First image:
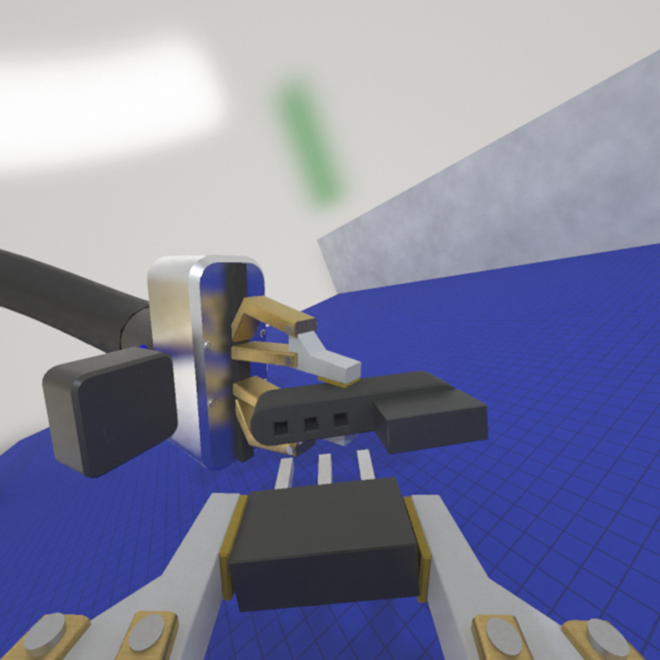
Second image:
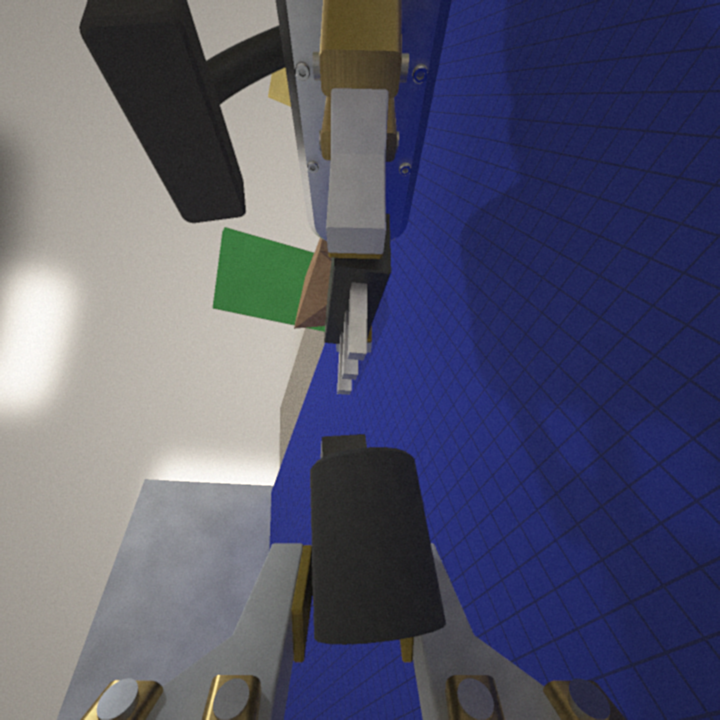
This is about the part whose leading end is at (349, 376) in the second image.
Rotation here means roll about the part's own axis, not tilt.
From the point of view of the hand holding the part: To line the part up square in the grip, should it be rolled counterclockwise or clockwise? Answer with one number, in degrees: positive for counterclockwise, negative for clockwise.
-7
